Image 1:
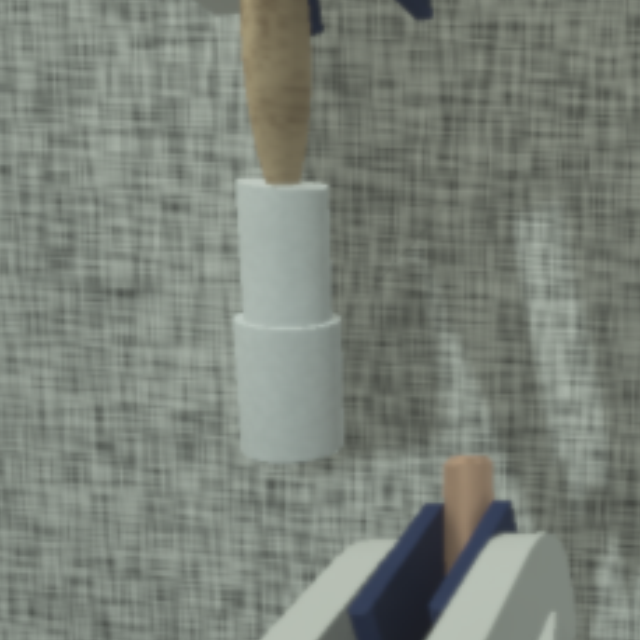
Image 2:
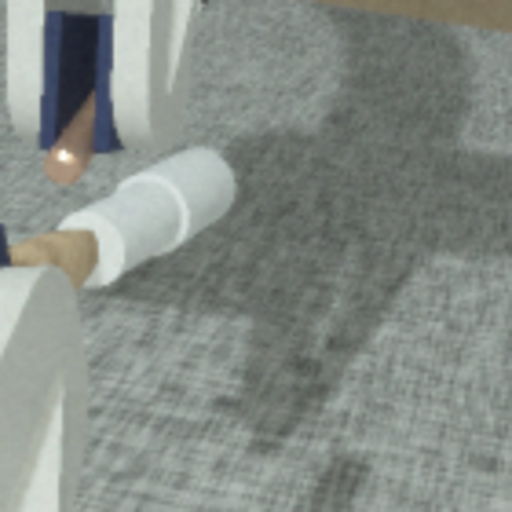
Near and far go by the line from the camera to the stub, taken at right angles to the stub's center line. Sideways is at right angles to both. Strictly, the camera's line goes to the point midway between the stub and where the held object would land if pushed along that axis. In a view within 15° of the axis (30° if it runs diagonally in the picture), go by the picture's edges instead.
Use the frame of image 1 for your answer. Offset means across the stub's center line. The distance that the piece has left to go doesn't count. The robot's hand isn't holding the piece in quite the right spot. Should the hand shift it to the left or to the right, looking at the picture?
It should shift it to the right.
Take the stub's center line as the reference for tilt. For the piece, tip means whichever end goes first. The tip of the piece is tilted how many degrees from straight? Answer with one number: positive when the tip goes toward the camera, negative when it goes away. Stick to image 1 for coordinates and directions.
-20°
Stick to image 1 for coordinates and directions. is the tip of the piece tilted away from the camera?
yes
